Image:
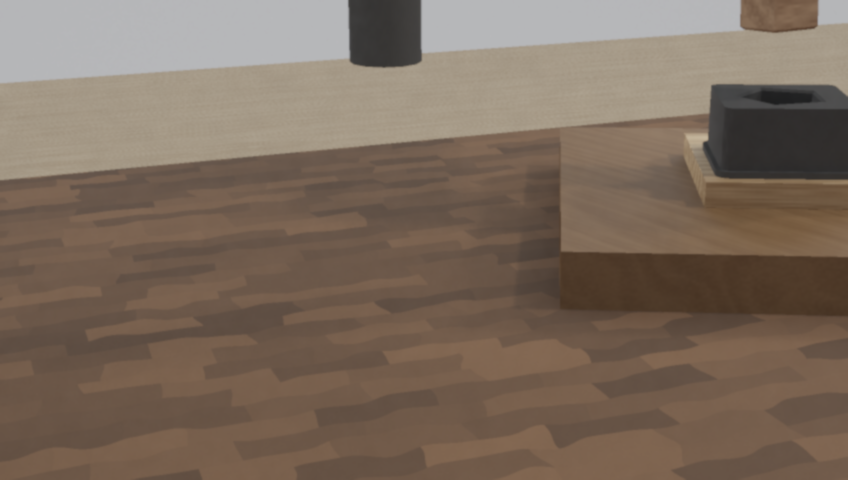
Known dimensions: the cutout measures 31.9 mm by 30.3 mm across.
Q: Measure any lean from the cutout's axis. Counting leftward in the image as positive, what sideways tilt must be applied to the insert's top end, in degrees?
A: -3°
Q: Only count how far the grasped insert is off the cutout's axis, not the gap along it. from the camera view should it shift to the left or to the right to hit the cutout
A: to the right
